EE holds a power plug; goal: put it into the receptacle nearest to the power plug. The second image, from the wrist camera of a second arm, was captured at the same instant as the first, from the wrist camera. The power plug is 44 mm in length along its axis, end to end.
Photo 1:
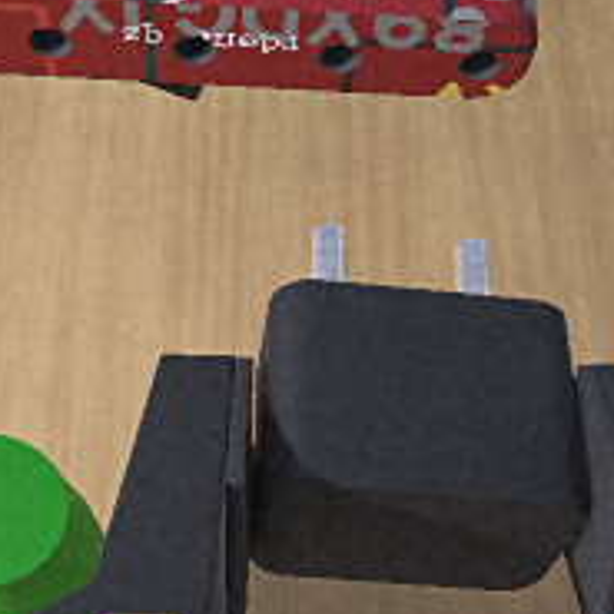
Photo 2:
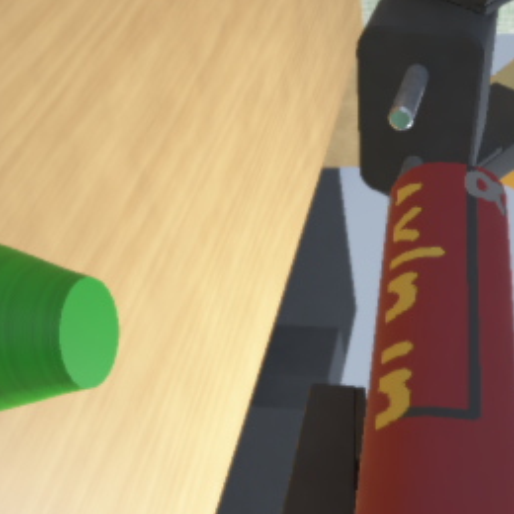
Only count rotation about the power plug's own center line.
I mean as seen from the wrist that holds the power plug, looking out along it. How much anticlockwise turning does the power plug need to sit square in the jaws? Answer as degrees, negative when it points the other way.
6.6

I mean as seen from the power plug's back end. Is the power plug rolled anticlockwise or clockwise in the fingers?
clockwise
